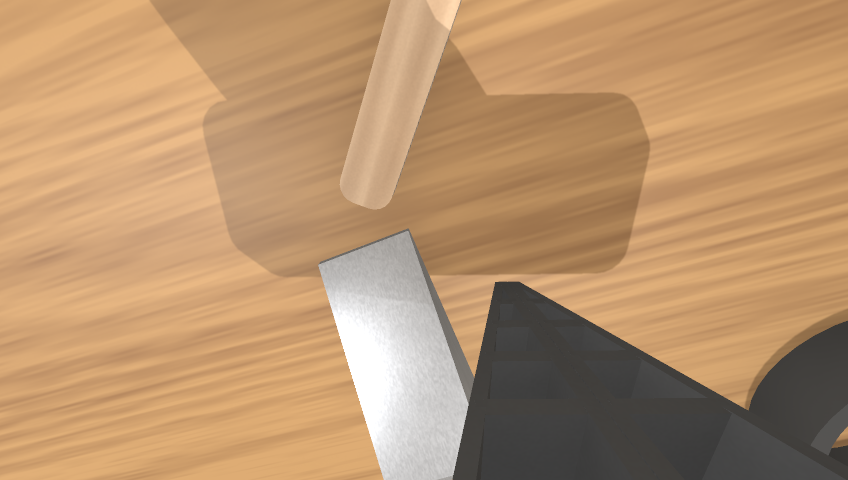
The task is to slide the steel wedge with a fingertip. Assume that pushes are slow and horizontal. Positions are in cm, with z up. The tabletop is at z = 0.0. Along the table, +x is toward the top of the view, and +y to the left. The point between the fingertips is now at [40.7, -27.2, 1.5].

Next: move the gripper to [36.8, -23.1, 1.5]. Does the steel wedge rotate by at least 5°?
Yes.
